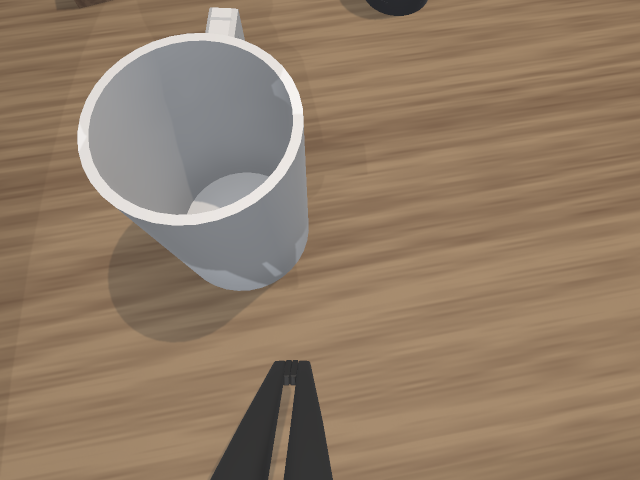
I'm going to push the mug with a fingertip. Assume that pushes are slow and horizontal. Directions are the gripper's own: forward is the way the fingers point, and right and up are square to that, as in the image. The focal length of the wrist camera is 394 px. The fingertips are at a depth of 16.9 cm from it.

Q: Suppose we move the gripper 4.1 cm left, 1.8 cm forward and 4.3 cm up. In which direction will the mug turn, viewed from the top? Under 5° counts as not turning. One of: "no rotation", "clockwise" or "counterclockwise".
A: clockwise

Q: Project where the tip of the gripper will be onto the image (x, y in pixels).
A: (204, 259)

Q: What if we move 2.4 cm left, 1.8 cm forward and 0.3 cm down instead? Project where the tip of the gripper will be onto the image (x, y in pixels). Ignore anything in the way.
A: (243, 356)

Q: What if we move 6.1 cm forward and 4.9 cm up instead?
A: (297, 239)
